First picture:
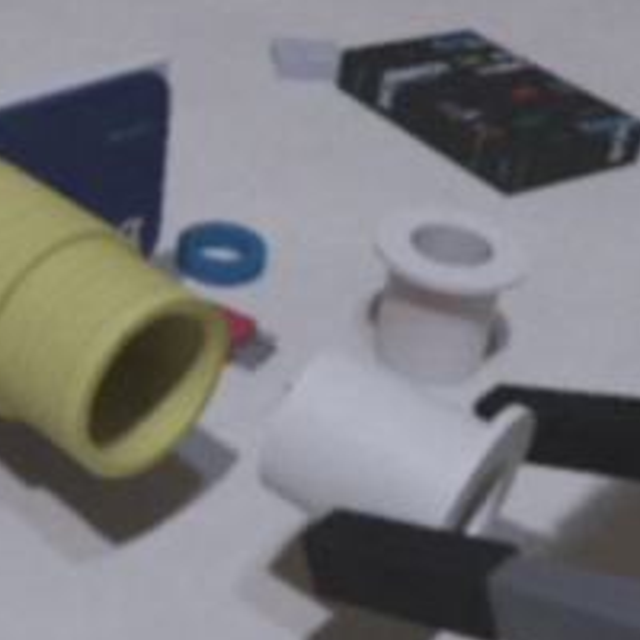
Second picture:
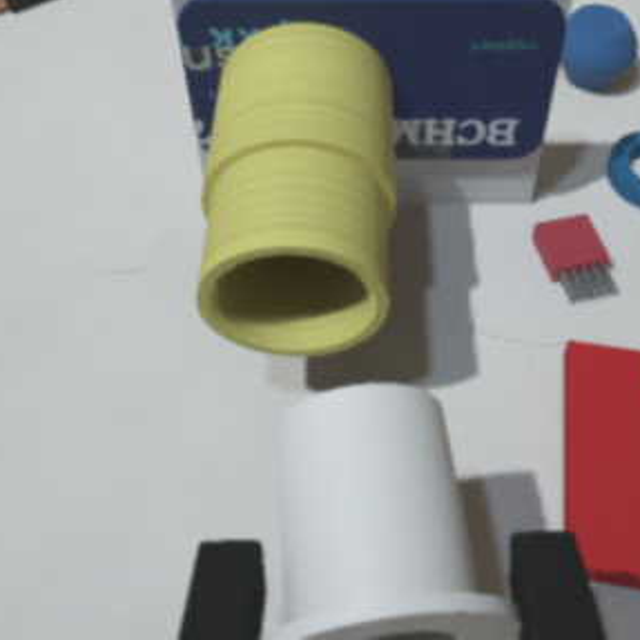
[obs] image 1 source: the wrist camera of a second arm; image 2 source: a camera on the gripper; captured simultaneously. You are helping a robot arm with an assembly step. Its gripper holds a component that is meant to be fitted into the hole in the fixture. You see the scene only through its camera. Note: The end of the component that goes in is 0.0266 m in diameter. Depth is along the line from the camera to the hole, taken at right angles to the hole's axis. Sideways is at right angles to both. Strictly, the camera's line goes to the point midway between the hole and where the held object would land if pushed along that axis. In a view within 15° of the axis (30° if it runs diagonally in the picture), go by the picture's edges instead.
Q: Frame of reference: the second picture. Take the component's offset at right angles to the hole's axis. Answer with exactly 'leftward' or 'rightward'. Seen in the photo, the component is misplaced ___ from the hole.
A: rightward
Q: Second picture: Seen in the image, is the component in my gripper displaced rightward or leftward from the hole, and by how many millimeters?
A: Rightward, 11.7 mm
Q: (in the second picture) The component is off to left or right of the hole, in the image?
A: Right
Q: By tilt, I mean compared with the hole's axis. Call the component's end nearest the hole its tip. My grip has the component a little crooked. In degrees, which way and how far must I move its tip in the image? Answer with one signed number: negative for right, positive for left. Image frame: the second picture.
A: -7.5°
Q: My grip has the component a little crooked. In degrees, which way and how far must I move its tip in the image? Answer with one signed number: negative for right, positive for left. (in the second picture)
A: -7.5°
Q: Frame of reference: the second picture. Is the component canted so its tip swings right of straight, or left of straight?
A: Left
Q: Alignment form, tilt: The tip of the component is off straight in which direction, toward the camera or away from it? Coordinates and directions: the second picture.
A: The tip is off straight by 2.8° toward the camera.
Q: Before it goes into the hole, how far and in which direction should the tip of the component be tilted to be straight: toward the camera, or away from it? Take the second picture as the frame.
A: 2.8° away from the camera
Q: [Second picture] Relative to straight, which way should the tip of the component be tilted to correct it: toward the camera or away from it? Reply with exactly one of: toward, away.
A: away
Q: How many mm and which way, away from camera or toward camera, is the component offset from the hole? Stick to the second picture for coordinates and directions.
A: 2.9 mm toward the camera.
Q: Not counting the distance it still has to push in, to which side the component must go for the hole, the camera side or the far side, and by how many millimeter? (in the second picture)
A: To the far side, 2.9 mm.
